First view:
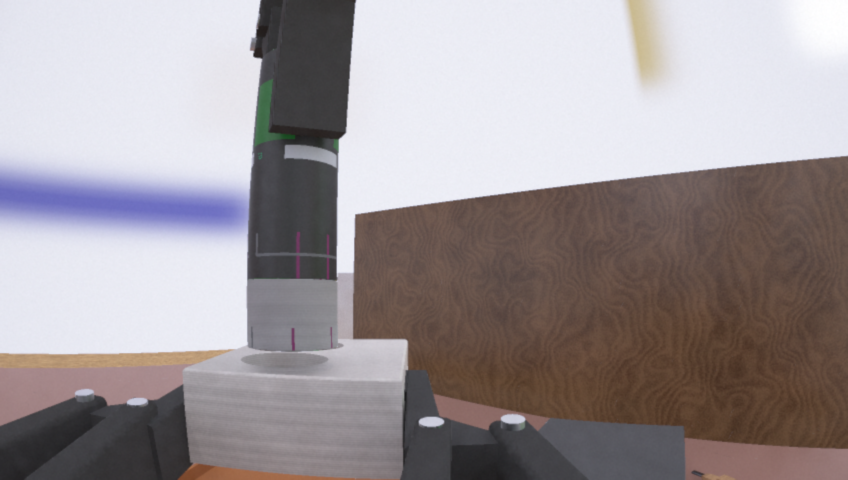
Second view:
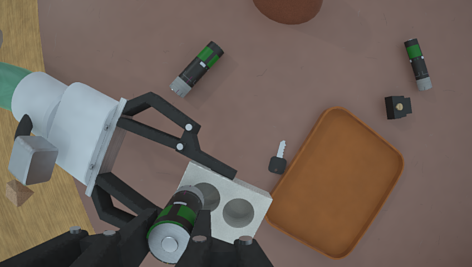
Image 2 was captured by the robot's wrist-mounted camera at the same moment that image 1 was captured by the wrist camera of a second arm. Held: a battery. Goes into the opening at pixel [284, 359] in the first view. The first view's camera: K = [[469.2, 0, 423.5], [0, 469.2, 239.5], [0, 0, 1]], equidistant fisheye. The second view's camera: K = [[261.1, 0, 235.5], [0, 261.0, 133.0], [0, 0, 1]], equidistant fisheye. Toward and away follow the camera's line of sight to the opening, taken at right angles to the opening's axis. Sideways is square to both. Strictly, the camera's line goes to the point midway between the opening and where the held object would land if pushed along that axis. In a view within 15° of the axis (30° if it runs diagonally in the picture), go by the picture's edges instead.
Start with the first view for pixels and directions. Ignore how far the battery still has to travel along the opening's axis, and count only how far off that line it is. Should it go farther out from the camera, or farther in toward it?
Farther out from the camera, 9.9 mm.
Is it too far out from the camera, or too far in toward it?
Too far in toward the camera, 9.9 mm.
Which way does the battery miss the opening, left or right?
right
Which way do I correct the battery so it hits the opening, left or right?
left
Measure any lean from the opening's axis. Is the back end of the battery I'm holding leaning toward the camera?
No.
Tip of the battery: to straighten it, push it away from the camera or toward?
Away
